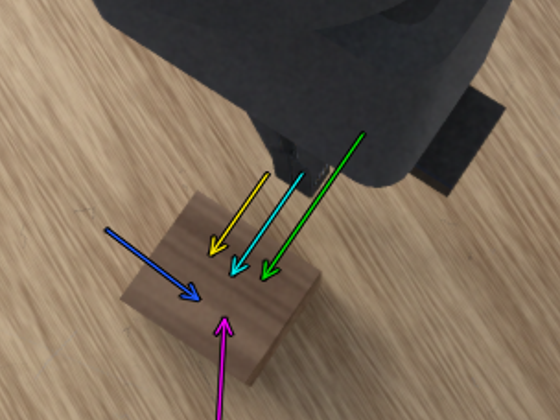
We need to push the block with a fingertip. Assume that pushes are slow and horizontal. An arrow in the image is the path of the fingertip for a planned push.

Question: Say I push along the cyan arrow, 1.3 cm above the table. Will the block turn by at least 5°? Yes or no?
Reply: No
